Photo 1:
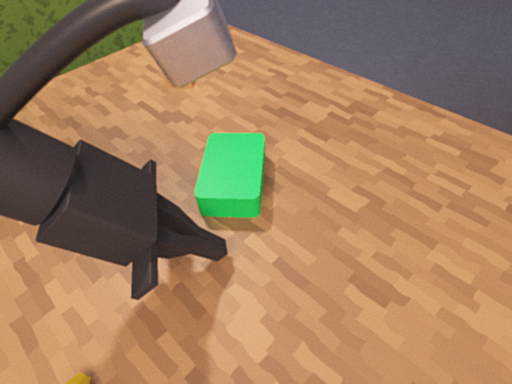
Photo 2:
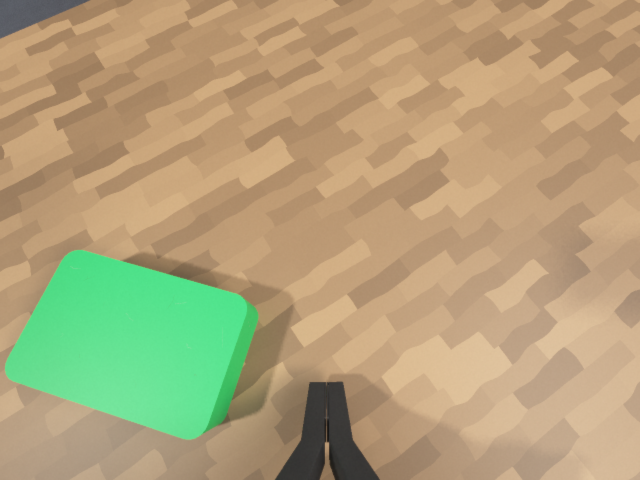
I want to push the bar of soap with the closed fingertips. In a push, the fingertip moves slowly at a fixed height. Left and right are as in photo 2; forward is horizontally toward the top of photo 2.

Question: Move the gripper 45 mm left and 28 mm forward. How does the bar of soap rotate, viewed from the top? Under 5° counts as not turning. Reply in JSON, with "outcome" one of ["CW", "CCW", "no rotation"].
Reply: {"outcome": "CCW"}

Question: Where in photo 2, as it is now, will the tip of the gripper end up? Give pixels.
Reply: (230, 328)

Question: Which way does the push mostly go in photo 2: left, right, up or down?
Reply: left

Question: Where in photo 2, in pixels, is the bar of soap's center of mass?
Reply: (144, 338)

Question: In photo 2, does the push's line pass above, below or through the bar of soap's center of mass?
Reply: Above it
